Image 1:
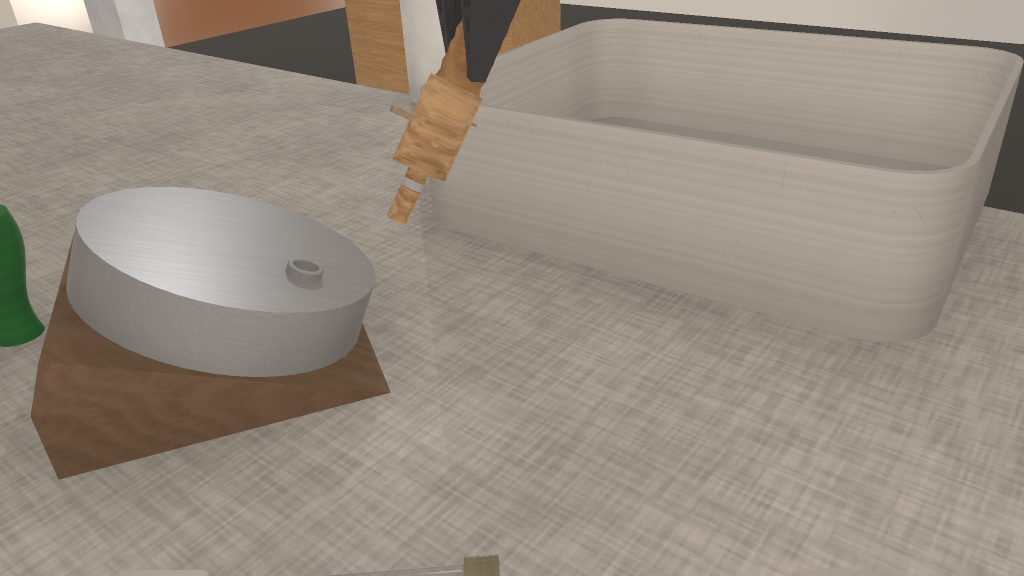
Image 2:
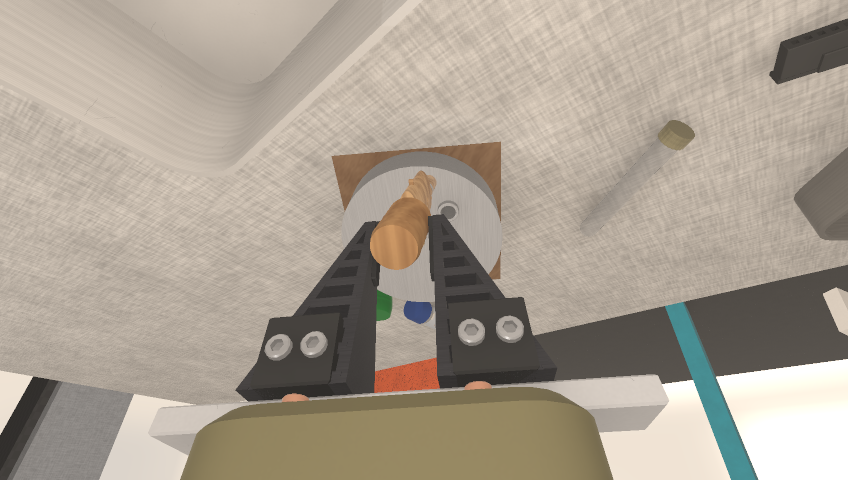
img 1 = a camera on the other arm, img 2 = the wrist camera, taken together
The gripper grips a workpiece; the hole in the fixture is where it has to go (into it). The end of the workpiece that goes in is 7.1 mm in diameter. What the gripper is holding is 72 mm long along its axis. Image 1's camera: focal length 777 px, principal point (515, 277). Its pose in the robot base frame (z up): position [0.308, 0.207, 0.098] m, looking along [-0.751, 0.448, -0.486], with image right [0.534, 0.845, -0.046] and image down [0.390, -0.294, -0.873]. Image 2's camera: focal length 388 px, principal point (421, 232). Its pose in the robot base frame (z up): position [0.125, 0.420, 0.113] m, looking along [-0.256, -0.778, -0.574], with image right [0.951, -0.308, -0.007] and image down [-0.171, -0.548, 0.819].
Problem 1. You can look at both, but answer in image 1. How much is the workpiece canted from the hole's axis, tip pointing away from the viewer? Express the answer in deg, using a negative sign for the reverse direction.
-8
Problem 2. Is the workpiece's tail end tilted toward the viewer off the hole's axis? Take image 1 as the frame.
no
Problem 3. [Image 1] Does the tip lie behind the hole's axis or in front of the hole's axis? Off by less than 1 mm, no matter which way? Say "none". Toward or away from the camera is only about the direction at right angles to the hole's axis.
behind
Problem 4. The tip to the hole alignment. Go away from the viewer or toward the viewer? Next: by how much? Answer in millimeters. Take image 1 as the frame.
toward, 14.3 mm
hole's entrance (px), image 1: (306, 265)
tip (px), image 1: (396, 219)
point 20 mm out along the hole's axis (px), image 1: (321, 207)
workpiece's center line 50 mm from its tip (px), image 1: (460, 79)
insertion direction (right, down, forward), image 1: [-0.33, 0.89, 0.33]
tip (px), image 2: (429, 182)
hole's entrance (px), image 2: (448, 212)
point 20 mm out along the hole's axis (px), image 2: (448, 232)
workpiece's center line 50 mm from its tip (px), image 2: (408, 221)
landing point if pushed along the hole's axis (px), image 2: (430, 167)
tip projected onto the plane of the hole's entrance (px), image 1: (381, 268)
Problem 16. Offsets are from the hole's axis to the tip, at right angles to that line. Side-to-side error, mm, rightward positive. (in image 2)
-9.9 mm
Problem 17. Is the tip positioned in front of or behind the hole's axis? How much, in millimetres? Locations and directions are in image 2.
in front, 25.6 mm
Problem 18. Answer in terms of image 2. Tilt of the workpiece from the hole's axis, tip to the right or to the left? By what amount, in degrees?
right, 6°
